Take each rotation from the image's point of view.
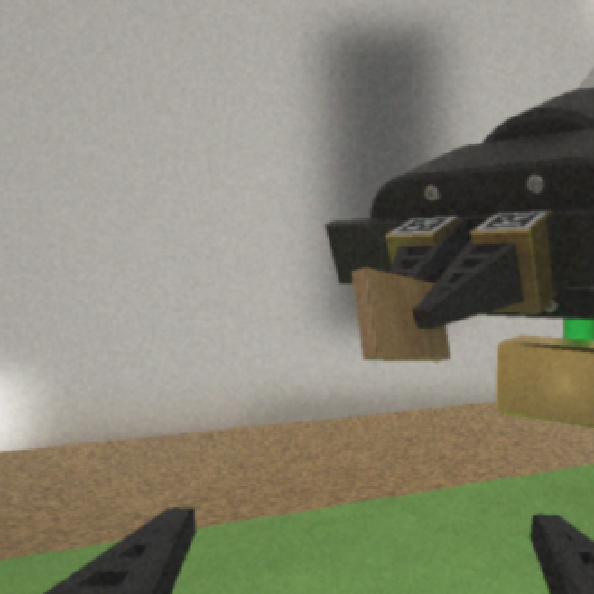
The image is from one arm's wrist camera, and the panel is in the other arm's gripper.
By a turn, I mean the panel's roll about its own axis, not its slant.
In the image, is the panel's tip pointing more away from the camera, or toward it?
Toward

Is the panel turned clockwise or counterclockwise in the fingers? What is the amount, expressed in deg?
Counterclockwise, 14°

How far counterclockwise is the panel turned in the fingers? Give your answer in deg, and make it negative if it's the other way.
14
